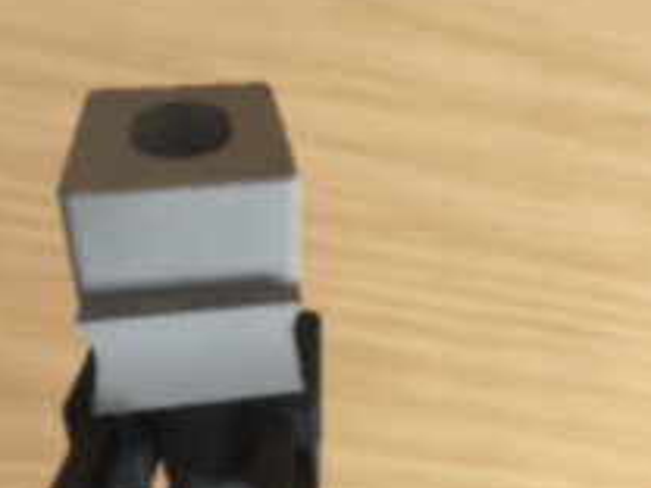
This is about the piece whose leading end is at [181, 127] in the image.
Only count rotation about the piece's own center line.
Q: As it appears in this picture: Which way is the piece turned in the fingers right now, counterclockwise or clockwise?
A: Counterclockwise
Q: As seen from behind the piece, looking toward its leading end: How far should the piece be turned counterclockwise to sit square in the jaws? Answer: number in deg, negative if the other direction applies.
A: 11
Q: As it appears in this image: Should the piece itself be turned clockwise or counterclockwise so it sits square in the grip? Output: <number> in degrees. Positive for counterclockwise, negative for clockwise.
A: -11
